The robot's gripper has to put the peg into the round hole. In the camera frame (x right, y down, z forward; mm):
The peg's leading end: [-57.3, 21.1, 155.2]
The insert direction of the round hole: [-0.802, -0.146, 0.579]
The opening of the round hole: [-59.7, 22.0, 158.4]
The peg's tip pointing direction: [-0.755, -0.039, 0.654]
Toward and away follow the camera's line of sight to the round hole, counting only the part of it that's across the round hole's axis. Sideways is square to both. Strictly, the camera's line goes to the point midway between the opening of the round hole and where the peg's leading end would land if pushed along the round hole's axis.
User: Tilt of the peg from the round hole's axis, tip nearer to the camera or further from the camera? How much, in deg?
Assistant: 7° further
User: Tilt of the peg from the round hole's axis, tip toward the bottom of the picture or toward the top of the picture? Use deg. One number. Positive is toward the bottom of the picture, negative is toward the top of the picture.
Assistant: 4
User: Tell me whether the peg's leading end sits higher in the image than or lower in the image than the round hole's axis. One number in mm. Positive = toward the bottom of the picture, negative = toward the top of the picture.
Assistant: -0.8
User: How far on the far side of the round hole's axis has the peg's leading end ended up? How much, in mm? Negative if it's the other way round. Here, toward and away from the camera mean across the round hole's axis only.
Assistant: -1.7
